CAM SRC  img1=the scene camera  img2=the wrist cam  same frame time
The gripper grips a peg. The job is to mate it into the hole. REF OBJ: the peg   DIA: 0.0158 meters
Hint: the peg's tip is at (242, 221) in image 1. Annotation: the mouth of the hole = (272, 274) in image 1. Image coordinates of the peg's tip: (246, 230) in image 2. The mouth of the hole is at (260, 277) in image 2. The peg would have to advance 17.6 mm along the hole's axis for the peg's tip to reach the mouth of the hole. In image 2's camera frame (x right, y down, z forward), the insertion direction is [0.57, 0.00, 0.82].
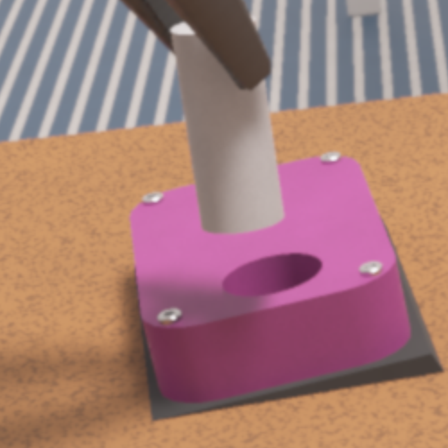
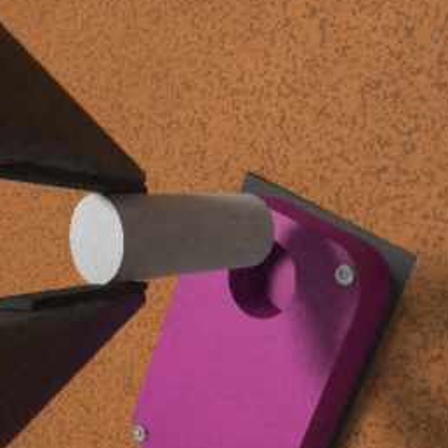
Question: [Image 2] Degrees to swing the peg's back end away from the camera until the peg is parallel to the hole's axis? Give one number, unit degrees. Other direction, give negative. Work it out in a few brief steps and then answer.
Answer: Tip at (246, 230)
30 mm back along its center line: (135, 237)
If it were straight, that would be at (146, 228)
The difference has a component of 12.7 px further from the camera
At about 3.95 px/mm, that's 12.7 / 3.95 = 3.2 mm
Its back end leans asin(3.2 / 30) = 6° that way, so its tip points nearer to the camera
Answer: -6

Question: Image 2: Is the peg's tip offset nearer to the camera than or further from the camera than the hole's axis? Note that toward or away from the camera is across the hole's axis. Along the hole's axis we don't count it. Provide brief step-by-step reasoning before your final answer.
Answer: Image 2: tip at (246, 230), hole at (260, 277)
Image 1: tip at (242, 221), hole at (272, 274)
Let g be the gap along the axis, d the offset away from image 2's camera, and s the offset downward in image 2
s ≈ -11.0 mm
In image 2 it looks 2.1 mm out along the axis: 0.58 g + 0.81 d + 0.05 s = 2.1
In image 1 it looks 11.1 mm out along the axis: 0.93 g + 0.17 d + 0.33 s = 11.1
Solving: g = 17.5 mm, d = -9.3 mm
Answer: nearer

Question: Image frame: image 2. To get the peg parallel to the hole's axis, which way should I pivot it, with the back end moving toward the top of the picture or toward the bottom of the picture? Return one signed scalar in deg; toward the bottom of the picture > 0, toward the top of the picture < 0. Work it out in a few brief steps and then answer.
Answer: Tip at (246, 230)
30 mm back along its center line: (135, 237)
If it were straight, that would be at (146, 228)
The difference has a component of 7.5 px toward the bottom of the picture
At about 5.53 px/mm, that's 7.5 / 5.53 = 1.4 mm
Its back end leans asin(1.4 / 30) = 3° that way, so its tip points toward the top of the picture
Answer: -3
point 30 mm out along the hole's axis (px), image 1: (240, 134)
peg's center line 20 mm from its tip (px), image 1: (227, 120)
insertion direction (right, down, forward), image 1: [0.16, 0.92, 0.35]
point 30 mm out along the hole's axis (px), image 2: (177, 284)
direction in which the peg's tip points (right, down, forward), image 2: [0.66, -0.05, 0.75]
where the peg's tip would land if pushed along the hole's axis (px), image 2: (290, 230)
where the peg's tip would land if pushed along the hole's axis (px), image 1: (261, 304)
